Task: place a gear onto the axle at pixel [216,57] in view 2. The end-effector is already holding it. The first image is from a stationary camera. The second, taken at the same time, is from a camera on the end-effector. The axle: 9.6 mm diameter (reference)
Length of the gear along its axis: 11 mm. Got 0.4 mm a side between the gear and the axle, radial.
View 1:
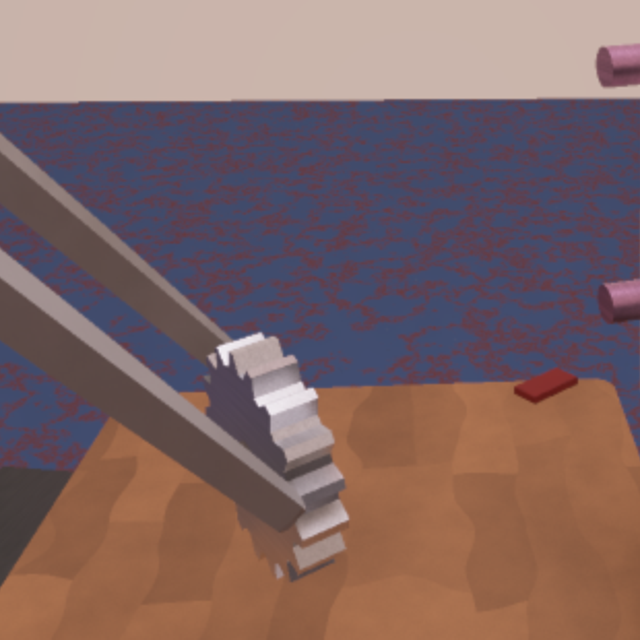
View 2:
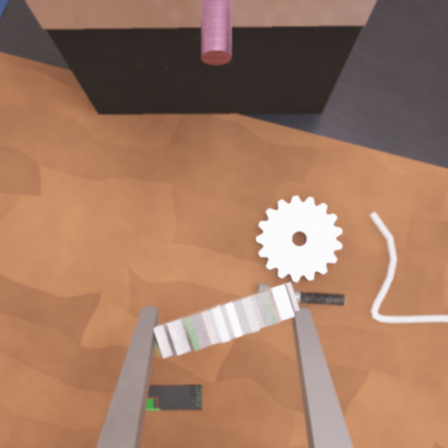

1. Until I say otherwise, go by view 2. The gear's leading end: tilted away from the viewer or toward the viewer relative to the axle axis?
Toward
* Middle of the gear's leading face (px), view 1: (292, 445)
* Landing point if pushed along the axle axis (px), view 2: (221, 89)
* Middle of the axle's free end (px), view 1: (605, 304)
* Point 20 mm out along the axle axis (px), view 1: (527, 315)
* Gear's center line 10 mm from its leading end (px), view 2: (228, 331)
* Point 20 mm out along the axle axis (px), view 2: (215, 121)
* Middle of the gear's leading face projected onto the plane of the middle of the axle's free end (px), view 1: (608, 393)
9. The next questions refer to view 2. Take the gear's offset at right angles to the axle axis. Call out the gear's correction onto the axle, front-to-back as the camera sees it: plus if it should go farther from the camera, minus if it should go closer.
-23 mm
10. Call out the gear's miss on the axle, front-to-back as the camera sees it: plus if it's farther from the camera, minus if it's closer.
+23 mm
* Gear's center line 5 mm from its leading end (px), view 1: (272, 453)
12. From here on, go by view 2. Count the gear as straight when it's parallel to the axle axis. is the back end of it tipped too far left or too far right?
right
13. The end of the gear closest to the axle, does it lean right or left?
It leans left.
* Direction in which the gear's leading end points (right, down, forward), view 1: [0.84, -0.20, 0.50]
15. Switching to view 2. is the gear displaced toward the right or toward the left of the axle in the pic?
toward the right
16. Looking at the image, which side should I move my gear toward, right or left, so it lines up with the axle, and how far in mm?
Left, 2 mm
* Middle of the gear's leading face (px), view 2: (219, 305)
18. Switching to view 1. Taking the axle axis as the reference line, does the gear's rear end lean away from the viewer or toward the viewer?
Toward
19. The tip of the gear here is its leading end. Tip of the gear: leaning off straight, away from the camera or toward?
Away
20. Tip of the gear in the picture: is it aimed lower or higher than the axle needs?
higher
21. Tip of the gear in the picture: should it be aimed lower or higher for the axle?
lower
